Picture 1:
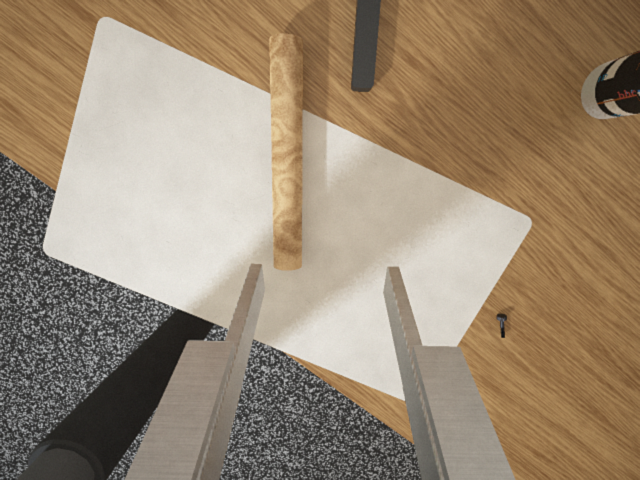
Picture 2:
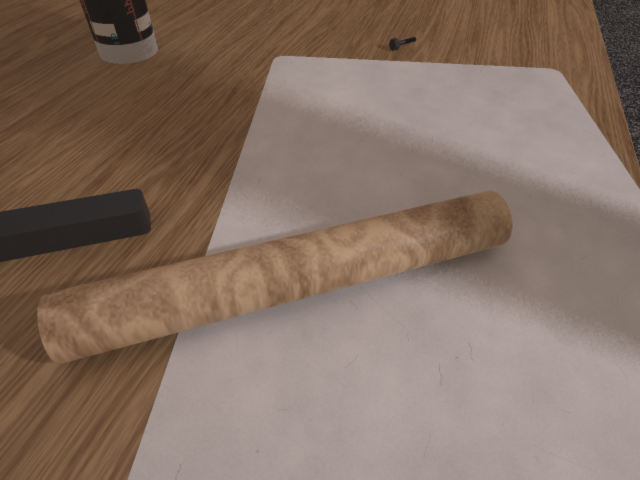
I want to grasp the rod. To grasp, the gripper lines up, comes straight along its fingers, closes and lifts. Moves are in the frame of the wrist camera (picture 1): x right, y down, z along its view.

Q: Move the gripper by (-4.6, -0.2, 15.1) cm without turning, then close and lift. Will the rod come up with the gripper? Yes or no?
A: Yes
